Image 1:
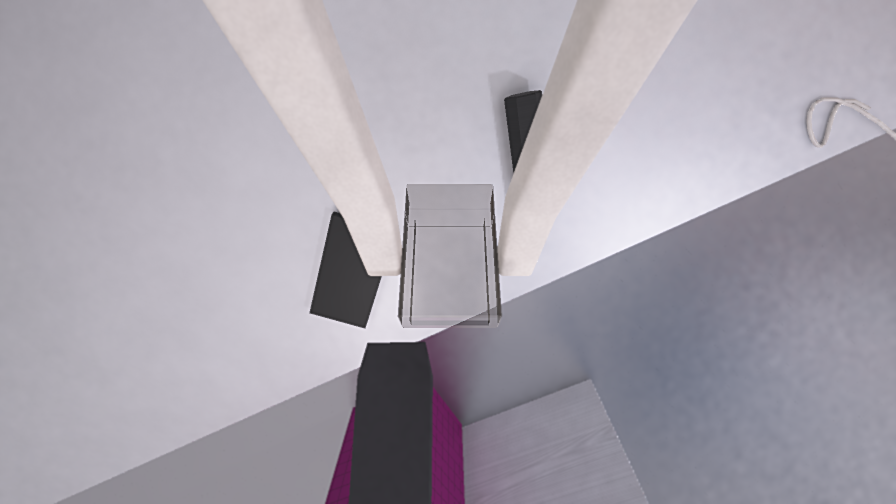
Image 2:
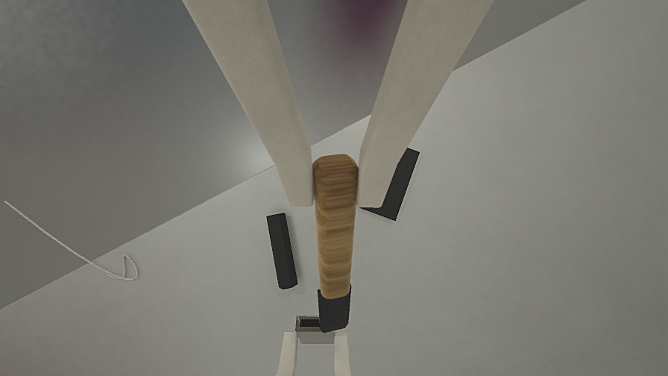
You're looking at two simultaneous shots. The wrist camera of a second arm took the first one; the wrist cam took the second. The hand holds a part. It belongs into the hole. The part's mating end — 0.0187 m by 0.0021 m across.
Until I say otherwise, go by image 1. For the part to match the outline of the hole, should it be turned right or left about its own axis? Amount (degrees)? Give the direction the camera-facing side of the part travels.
Right, 13.1°

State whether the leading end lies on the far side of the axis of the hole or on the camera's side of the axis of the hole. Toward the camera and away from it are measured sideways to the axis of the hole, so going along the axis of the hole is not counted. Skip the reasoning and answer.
Camera's side

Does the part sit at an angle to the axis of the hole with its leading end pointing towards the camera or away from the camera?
Towards

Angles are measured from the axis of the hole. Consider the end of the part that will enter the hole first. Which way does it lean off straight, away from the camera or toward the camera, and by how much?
Toward the camera, 9.7°

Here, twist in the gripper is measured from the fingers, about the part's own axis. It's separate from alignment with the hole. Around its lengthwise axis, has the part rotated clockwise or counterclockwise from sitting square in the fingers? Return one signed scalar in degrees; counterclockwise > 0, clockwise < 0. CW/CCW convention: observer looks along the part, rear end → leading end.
13.1
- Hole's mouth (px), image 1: (449, 323)
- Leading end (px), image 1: (396, 342)
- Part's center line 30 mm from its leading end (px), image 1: (390, 479)
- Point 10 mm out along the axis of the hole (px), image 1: (449, 360)
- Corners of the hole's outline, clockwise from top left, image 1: (409, 320), (490, 320), (488, 325), (411, 325)
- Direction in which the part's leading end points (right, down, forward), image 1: [0.00, -0.95, 0.30]
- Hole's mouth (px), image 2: (315, 323)
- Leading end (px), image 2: (334, 329)
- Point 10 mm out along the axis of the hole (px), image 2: (314, 319)
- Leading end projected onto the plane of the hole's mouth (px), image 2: (334, 332)
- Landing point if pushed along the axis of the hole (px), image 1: (397, 316)

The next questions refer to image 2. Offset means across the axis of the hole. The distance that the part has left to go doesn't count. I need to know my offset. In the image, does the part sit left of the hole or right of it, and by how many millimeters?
Right of it, 13.4 mm
